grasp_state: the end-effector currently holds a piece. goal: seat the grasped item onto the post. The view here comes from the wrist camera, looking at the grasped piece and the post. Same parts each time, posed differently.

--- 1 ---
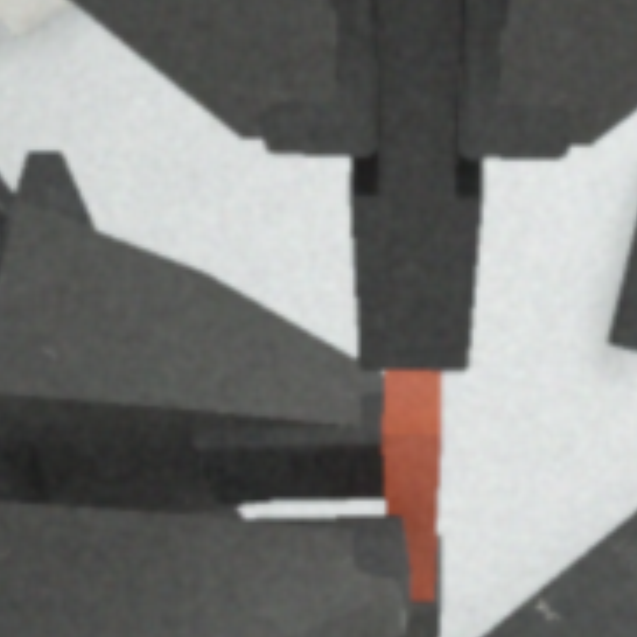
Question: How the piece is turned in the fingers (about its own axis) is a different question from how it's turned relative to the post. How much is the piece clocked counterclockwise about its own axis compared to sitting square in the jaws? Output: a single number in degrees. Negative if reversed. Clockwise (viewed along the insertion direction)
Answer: 0
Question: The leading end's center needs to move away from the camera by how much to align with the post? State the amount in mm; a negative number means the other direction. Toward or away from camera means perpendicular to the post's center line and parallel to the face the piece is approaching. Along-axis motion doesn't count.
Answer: 0
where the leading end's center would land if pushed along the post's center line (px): (413, 397)
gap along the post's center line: 15 mm

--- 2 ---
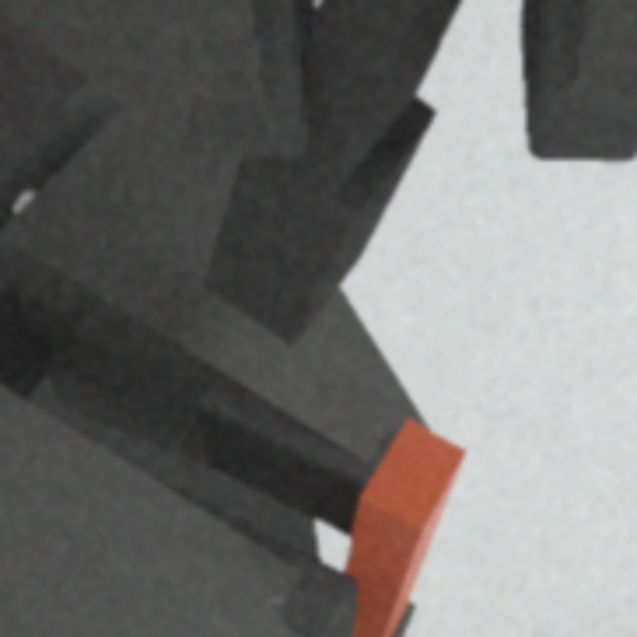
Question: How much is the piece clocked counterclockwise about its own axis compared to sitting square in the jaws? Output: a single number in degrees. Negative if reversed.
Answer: -30
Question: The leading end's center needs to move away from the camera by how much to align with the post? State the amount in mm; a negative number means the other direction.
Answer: -19
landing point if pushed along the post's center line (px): (284, 276)
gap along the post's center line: 1 mm

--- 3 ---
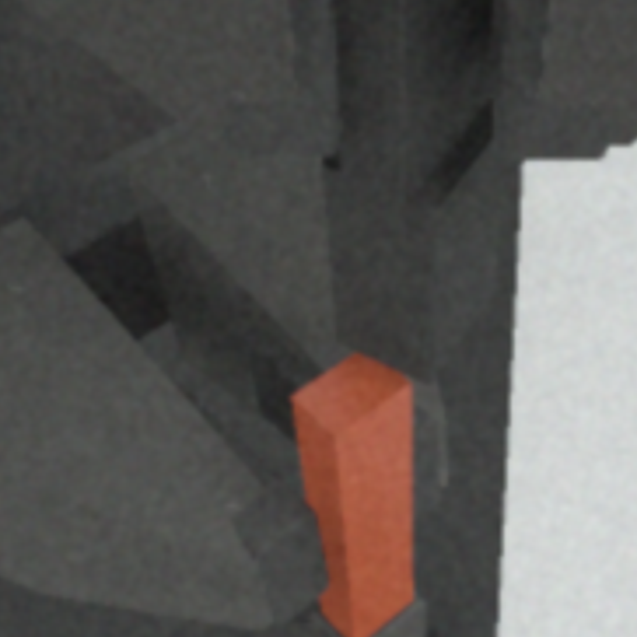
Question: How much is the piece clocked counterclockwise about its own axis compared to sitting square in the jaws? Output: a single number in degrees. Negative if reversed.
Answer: -29
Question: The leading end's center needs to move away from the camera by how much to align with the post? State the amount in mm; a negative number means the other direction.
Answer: -8
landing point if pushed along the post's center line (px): (416, 327)
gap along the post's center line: 2 mm

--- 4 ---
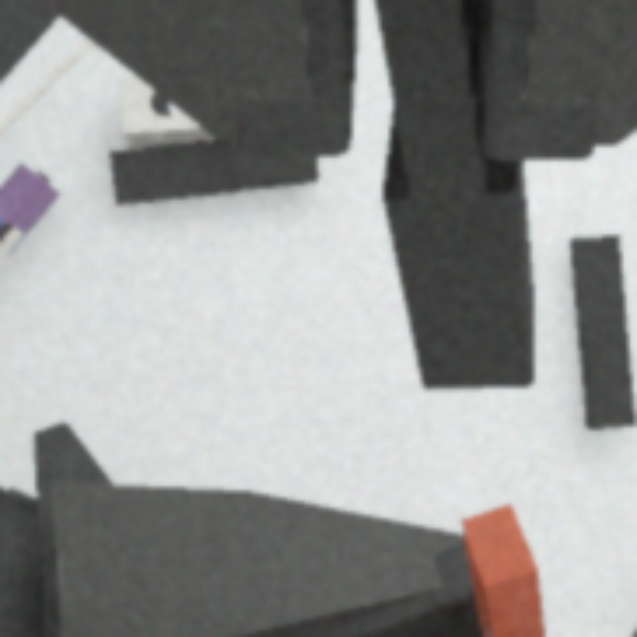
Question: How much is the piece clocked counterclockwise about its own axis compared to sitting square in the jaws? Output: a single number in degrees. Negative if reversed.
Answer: -3
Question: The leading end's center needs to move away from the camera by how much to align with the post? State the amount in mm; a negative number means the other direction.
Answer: -5
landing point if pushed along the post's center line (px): (504, 504)
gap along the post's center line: 30 mm

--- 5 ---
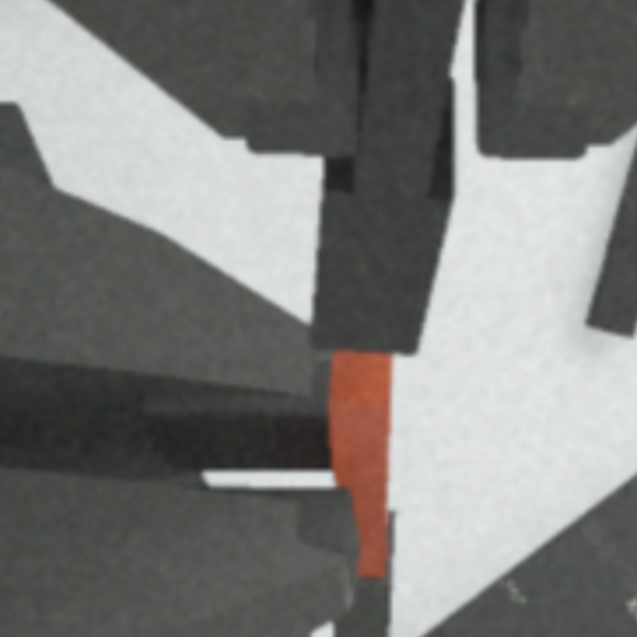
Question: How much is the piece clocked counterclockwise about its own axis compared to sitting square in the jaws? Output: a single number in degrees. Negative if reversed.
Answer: 0
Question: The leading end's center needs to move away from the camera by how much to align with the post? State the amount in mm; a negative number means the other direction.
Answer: -2
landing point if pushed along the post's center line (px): (366, 350)
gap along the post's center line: 10 mm

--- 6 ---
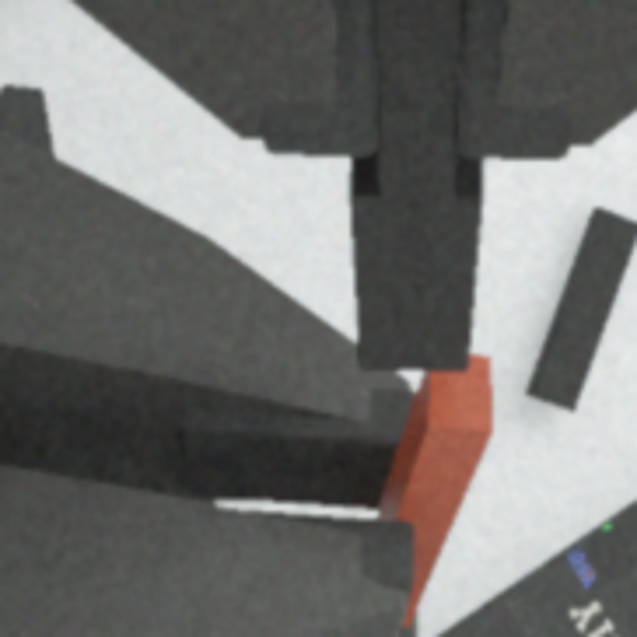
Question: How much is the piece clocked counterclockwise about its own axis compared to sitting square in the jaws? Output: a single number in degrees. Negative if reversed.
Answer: 0
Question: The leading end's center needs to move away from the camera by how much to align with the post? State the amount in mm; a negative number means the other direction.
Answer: -4
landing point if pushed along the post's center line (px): (408, 338)
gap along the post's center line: 4 mm

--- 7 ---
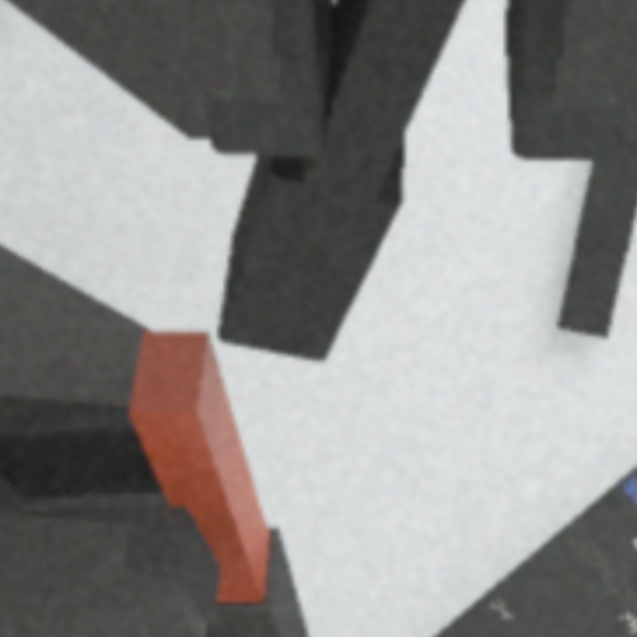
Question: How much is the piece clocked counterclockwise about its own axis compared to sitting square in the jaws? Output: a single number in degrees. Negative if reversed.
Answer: -1
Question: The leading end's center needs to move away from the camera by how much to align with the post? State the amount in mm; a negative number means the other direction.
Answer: -4
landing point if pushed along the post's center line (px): (280, 309)
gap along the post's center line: 2 mm

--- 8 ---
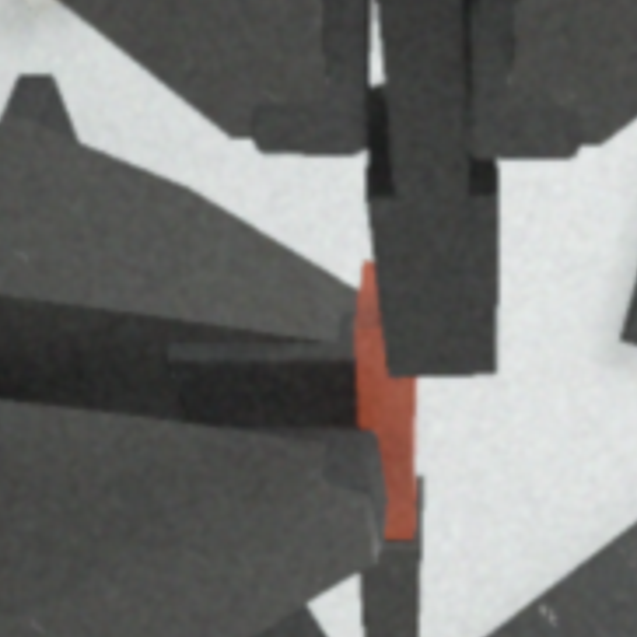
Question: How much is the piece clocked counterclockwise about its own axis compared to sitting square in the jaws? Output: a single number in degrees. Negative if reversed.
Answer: 0
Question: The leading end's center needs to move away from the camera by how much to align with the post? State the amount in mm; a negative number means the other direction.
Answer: 7
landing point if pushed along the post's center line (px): (441, 344)
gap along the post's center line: 4 mm
